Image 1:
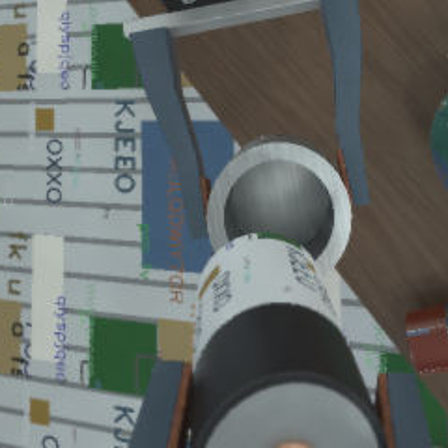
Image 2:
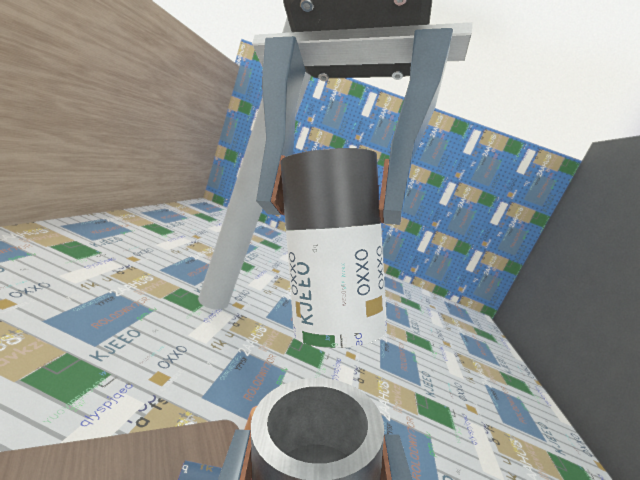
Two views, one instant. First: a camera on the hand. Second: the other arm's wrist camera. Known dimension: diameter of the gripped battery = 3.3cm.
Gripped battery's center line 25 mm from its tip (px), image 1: [269, 349]
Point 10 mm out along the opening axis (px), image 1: [278, 223]
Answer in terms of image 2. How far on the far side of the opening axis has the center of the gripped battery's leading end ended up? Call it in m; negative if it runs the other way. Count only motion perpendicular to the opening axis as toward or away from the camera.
0.0135
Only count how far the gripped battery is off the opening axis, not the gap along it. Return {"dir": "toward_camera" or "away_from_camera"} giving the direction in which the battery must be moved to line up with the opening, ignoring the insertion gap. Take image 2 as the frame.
{"dir": "toward_camera"}
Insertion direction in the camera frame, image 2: [-0.02, 0.97, 0.23]
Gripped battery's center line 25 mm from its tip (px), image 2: [335, 261]
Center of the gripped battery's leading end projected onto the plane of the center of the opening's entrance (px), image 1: [264, 266]
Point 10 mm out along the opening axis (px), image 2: [318, 393]
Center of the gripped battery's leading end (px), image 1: [260, 295]
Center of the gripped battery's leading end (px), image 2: [340, 330]
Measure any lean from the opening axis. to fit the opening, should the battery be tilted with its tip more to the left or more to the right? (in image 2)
left
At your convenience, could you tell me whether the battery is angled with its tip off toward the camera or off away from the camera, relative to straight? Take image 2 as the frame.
Toward
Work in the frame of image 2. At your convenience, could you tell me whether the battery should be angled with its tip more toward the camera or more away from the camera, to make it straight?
Away
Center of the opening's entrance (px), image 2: [317, 419]
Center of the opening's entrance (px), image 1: [279, 216]
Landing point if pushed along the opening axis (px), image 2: [337, 393]
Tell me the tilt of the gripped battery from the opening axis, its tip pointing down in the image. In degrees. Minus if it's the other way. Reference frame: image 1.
-8
